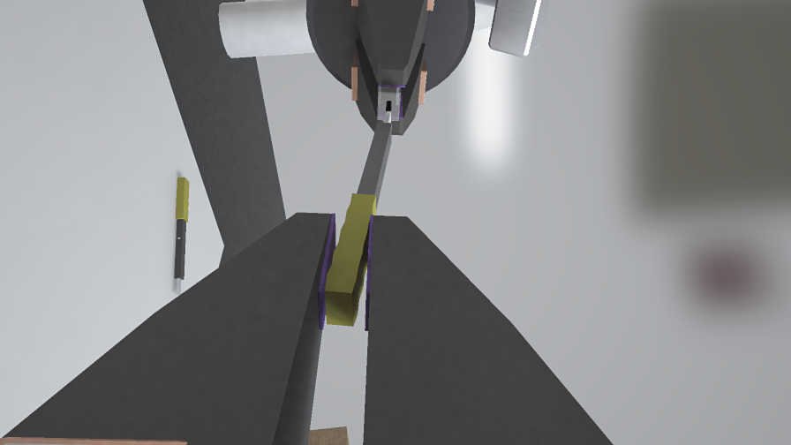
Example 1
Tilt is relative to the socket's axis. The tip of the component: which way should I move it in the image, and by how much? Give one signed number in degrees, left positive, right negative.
6°
